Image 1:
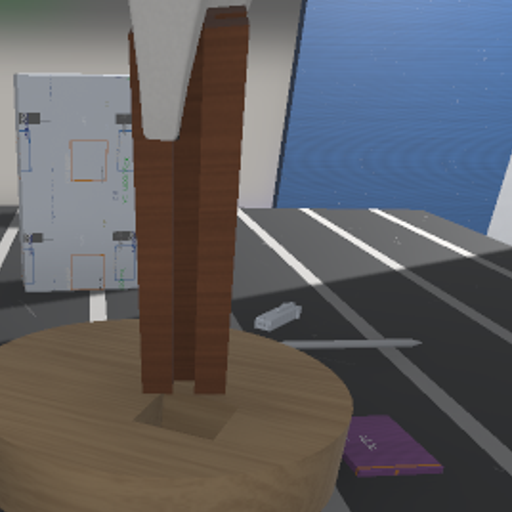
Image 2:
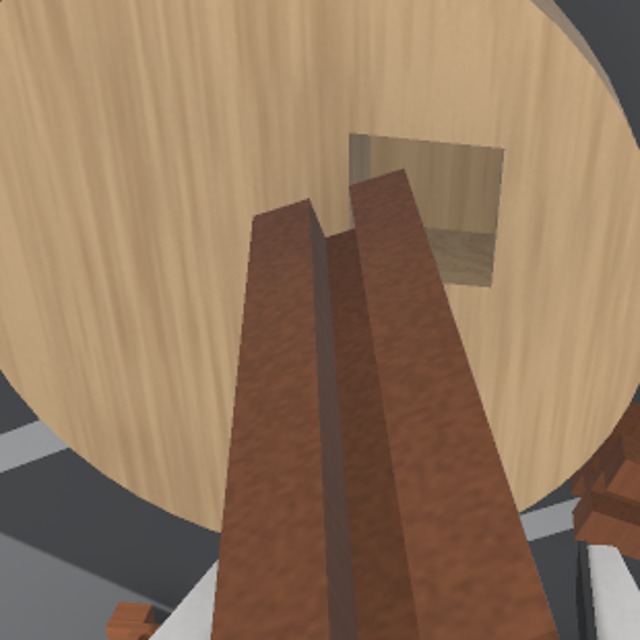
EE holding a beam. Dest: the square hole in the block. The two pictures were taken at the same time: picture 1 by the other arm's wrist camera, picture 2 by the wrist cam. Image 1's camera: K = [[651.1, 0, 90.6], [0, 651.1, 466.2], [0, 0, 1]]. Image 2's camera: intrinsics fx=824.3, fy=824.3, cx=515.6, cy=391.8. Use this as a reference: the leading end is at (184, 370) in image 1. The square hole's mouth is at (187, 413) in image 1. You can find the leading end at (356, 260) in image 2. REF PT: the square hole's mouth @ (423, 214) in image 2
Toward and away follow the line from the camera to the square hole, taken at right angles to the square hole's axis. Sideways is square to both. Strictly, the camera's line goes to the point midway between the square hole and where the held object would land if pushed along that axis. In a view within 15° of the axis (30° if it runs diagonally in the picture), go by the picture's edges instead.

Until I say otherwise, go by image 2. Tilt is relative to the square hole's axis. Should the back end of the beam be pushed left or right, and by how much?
Left, 12°
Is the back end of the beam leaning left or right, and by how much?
Right, 12°
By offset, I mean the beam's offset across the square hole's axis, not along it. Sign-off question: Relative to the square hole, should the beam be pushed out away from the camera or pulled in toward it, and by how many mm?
In toward the camera, 6.4 mm
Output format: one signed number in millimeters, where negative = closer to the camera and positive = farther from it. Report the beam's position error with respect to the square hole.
6.4
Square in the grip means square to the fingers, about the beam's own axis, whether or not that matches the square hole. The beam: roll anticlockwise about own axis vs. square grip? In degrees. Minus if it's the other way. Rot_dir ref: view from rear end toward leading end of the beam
14
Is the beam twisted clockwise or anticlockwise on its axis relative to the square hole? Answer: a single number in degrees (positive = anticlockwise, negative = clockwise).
19
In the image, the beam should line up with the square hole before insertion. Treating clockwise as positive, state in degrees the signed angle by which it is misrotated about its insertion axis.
-19°
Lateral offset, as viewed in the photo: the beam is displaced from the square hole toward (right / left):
Left
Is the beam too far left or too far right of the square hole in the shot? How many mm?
Left, 6.7 mm
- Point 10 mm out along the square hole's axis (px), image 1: (190, 376)
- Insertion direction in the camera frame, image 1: [-0.01, 0.86, 0.51]
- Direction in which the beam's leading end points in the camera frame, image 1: [0.08, 0.74, 0.67]
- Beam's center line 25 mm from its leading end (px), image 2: (370, 357)
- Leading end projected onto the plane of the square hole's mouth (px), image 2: (364, 238)
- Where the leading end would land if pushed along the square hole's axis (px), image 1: (182, 397)
